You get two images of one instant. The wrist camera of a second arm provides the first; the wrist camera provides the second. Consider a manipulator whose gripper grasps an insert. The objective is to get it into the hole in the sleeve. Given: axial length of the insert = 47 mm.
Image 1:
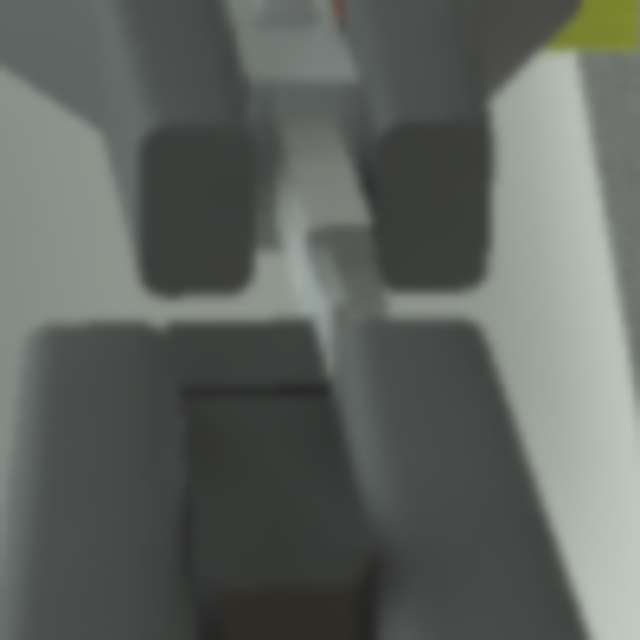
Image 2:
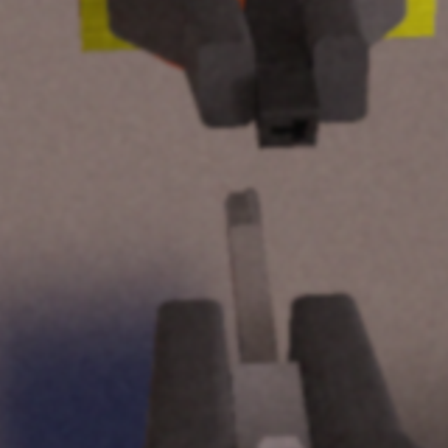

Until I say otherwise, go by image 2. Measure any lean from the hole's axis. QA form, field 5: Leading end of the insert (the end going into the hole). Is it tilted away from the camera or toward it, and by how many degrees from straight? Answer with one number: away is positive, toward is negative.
-3°
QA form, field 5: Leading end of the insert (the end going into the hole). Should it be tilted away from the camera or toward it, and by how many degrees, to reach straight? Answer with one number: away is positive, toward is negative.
3°
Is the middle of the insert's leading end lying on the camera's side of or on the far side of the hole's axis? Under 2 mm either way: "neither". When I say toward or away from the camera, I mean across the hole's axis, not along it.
neither
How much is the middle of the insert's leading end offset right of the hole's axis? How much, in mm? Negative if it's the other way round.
-8
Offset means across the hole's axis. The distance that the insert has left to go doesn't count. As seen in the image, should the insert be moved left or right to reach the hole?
Right
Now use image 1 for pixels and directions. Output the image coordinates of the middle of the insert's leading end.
(356, 328)
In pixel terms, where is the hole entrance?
(240, 386)
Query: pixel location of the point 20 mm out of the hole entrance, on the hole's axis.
(210, 227)
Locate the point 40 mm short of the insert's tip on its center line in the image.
(281, 94)
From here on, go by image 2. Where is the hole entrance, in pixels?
(289, 131)
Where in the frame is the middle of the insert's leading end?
(240, 193)
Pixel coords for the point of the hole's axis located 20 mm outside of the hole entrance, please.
(310, 261)
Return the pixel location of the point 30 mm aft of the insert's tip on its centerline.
(265, 425)
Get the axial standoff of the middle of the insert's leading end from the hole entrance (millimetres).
9 mm
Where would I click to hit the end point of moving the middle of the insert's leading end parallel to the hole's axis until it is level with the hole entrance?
(233, 139)
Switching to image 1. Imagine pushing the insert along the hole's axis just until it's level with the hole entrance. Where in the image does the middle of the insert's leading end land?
(378, 405)
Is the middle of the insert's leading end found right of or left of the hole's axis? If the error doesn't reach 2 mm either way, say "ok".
right
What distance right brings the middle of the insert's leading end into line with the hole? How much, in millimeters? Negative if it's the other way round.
-7
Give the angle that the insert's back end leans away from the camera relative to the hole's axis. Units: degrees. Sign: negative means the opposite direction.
+3
